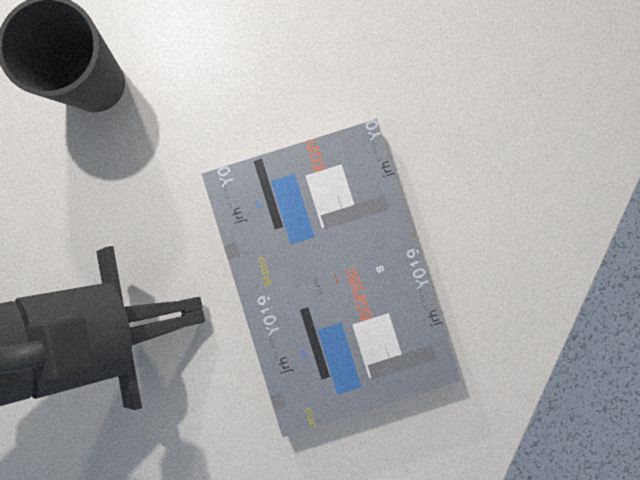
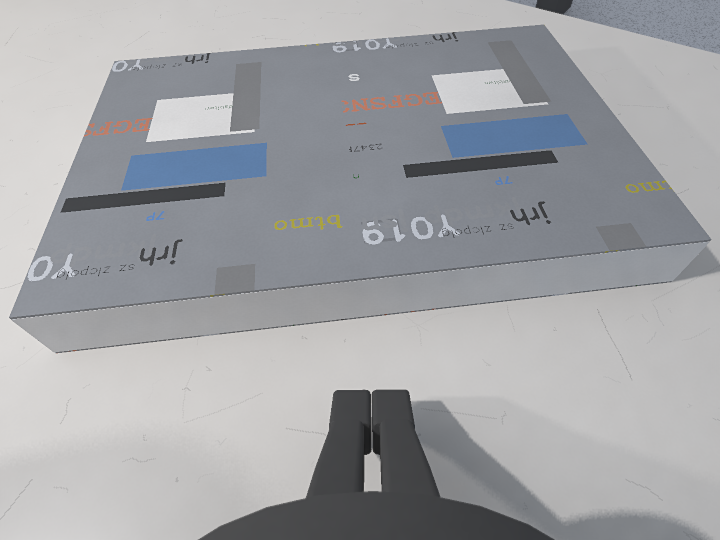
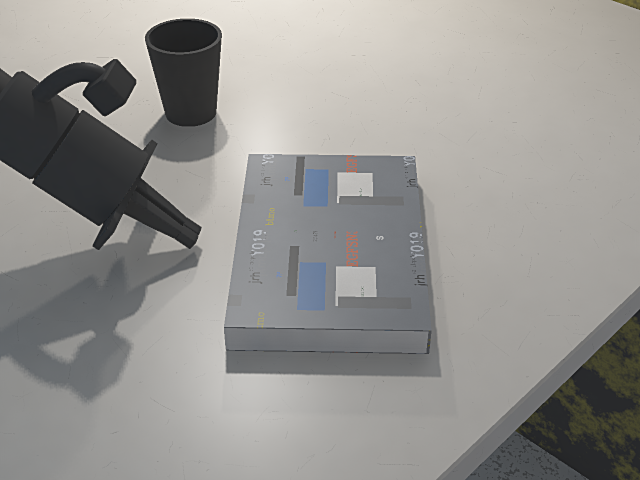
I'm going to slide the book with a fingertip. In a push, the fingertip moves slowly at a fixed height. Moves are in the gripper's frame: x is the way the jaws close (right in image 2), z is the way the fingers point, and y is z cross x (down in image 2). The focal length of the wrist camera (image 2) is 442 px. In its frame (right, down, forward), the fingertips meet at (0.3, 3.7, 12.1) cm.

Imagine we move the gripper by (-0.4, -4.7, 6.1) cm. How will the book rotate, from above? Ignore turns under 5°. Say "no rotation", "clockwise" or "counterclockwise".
no rotation

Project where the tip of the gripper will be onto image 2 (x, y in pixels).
(357, 204)

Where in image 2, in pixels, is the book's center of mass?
(350, 154)

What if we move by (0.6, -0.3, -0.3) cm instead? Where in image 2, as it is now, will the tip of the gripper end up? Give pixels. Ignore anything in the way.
(395, 399)

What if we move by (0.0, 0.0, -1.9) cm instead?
(372, 450)
